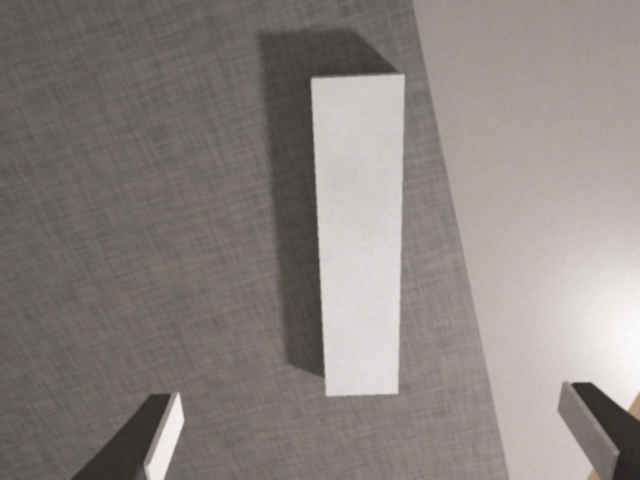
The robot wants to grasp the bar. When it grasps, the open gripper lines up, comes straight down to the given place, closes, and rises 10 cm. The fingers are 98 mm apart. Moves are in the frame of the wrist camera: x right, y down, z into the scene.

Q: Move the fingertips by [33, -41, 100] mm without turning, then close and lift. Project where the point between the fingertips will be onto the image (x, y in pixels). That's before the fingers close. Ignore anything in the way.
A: [420, 241]

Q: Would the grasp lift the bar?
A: Yes

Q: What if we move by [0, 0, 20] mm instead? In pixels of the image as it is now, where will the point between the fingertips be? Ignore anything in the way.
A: [362, 380]

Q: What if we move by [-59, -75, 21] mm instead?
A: [167, 128]

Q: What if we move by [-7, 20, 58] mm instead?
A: [334, 404]

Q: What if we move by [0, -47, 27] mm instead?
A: [360, 224]

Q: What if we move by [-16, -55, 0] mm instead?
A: [307, 188]

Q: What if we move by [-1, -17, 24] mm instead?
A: [357, 319]

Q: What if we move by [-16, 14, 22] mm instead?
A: [308, 424]

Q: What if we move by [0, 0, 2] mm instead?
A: [368, 398]
